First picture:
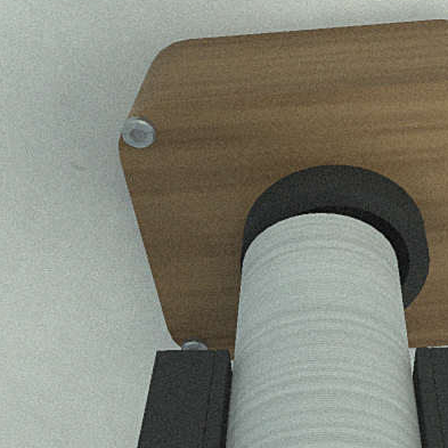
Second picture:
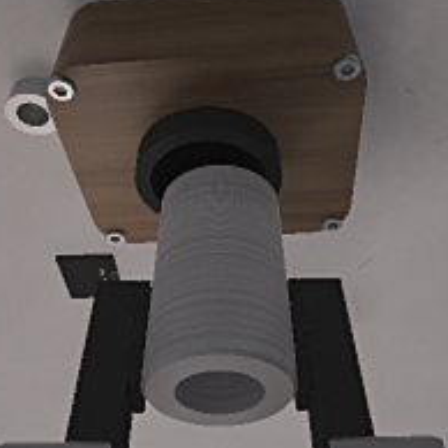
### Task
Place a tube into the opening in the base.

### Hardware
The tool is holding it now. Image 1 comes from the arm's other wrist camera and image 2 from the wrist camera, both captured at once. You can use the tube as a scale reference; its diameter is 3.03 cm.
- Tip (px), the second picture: (220, 208)
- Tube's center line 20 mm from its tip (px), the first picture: (321, 353)
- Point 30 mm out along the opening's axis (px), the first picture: (337, 380)
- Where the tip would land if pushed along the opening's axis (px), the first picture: (320, 252)
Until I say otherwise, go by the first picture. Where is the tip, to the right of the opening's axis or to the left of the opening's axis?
Left
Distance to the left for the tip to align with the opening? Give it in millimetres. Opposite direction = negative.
-3.0
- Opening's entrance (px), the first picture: (335, 266)
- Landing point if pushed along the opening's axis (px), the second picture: (220, 191)
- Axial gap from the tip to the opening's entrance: 5.8 mm
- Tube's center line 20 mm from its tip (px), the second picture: (220, 270)
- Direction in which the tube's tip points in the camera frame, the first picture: [-0.03, -0.62, 0.78]
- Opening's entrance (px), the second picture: (208, 182)
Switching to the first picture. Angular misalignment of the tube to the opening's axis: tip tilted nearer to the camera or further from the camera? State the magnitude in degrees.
5° nearer
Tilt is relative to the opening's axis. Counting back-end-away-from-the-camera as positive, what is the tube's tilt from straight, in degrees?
5 degrees
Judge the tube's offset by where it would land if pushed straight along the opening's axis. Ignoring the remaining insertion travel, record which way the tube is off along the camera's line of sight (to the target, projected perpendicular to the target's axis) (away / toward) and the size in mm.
Toward, 3.7 mm
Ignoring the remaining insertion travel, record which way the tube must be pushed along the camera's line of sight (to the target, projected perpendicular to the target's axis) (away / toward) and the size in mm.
Away, 3.7 mm
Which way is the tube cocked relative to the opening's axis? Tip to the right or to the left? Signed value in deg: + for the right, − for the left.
-1
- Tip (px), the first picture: (320, 271)
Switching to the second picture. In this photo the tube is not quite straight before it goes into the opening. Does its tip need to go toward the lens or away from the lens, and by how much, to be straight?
Toward the lens, 5°
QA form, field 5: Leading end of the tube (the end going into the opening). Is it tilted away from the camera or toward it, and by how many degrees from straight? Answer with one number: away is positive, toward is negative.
5°
